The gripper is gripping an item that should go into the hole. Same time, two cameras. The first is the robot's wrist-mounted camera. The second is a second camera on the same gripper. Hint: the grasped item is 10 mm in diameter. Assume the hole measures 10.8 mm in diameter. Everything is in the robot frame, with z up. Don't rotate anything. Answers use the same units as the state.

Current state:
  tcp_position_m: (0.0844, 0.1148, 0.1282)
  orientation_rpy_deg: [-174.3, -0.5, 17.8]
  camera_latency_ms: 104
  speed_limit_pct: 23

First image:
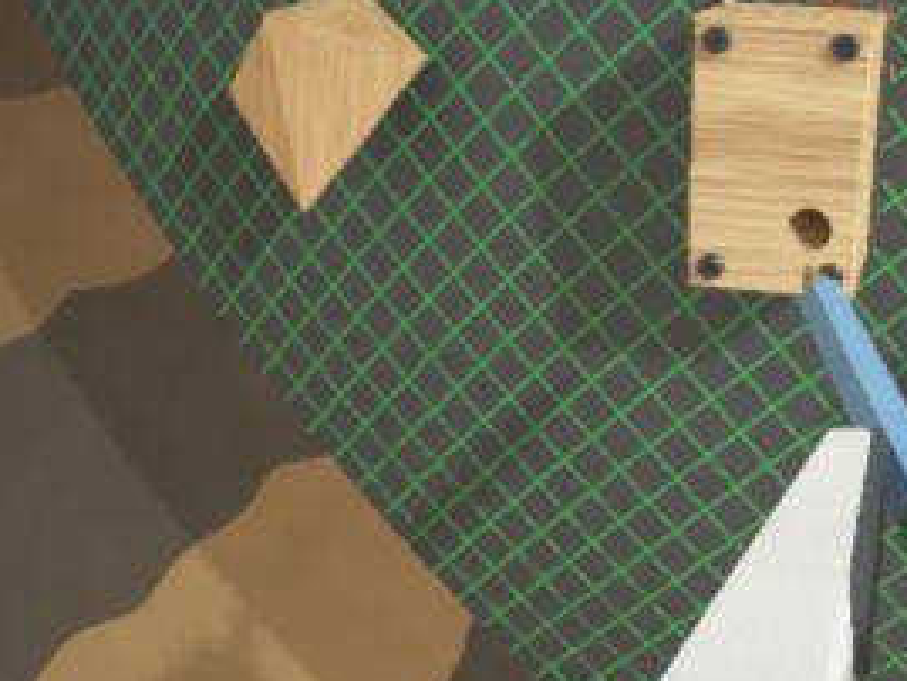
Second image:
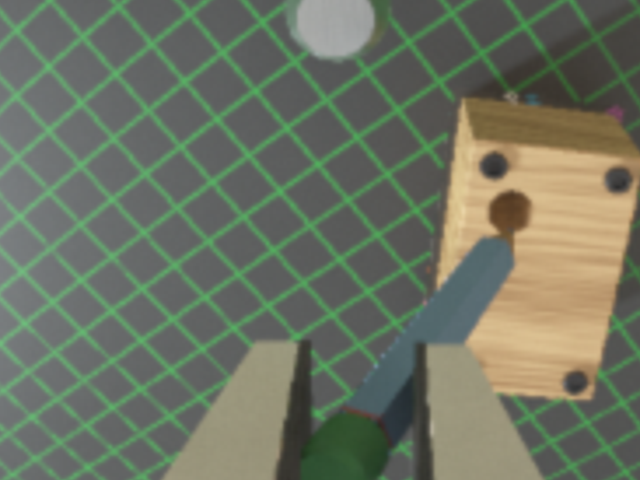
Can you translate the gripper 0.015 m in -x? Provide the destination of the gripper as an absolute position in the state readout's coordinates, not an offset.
(0.0694, 0.1148, 0.1282)

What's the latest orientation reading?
[-174.3, -0.5, 17.8]
